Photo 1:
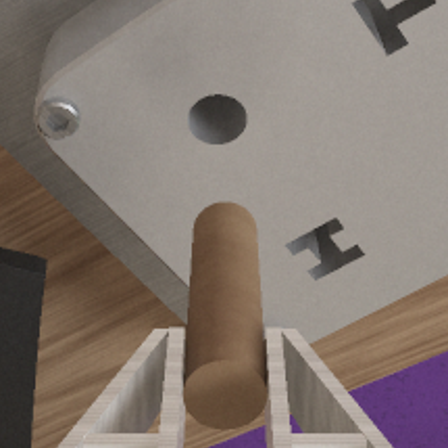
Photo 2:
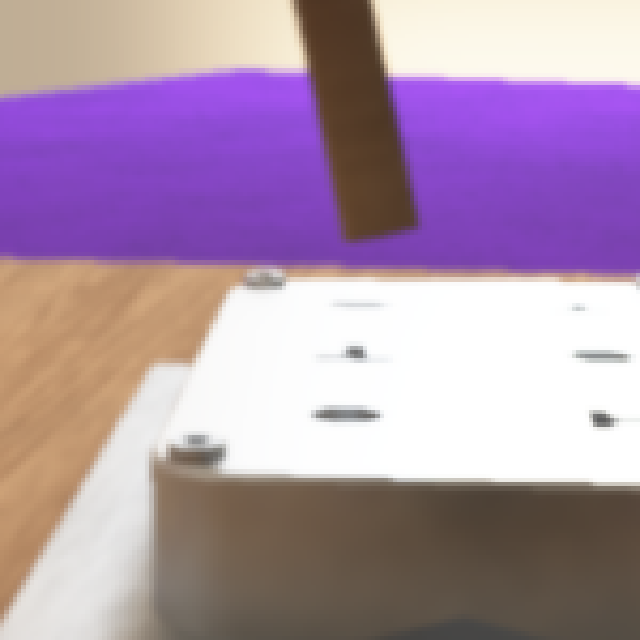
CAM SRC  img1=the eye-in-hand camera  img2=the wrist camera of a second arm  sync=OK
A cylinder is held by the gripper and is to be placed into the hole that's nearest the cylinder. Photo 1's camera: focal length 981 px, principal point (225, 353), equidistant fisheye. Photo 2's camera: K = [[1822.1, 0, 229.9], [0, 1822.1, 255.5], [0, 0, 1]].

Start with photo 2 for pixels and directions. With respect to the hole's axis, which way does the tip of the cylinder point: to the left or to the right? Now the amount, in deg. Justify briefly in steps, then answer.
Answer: Tip at (382, 235)
20 mm back along its center line: (344, 54)
If it were straight, that would be at (383, 50)
The difference has a component of 39.7 px to the left
At about 9.35 px/mm, that's 39.7 / 9.35 = 4.2 mm
Its tail end leans asin(4.2 / 20) = 12° that way, so its tip points to the right
=> 12° right
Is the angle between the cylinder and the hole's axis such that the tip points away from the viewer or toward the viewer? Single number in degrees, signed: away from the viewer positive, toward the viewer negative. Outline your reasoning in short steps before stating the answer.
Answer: If it were straight, the cylinder would be seen about 81° from end-on
It's seen about 86° from end-on
Its tail end leans 86 - 81 = 5° away from the viewer, so its tip points toward the viewer
=> -5
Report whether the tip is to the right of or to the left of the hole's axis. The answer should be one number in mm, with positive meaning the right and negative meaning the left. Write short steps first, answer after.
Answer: Tip at (382, 235), hole at (347, 414)
Gap along the axis ≈ 20.7 mm
Pushed straight in, it lands at (380, 420)
Its miss has a component of 33.0 px to the right
Scale that way ≈ 9.02 px/mm
Offset = 33.0 / 9.02 = 3.7 mm
=> +3.7
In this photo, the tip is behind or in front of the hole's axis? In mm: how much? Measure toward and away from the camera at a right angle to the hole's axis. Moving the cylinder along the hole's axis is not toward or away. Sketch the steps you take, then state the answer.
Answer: Photo 2: tip at (382, 235), hole at (347, 414)
Photo 1: tip at (225, 230), hole at (217, 120)
Let g be the gap along the axis, d the offset away from photo 2's camera, and s the offset to the right in photo 2
s ≈ 3.7 mm
In photo 2 it looks 19.4 mm out along the axis: 0.97 g + 0.25 d = 19.4
In photo 1 it looks -0.1 mm across the axis (right is positive): 0.85 d + 0.53 s = -0.1
Solving: g = 20.6 mm, d = -2.4 mm
=> 2.4 mm in front
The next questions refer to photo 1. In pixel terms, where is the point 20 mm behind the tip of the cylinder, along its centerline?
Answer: (225, 305)
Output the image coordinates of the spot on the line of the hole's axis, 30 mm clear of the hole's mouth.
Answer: (227, 250)
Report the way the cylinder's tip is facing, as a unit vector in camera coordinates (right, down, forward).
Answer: [0.00, -0.54, 0.84]
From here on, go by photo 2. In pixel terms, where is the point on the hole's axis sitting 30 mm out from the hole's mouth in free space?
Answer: (349, 147)
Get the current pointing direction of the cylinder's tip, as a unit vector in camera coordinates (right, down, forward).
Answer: [0.21, 0.98, 0.06]
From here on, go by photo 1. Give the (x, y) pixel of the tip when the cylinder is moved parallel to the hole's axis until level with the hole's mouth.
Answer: (218, 144)
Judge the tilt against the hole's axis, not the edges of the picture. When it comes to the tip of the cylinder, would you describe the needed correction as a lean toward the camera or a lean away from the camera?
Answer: Toward
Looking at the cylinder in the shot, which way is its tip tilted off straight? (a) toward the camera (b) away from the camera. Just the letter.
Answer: b
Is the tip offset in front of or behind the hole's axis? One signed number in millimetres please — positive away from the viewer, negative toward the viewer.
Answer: +4.4
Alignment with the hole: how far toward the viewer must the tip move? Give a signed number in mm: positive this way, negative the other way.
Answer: +4.4
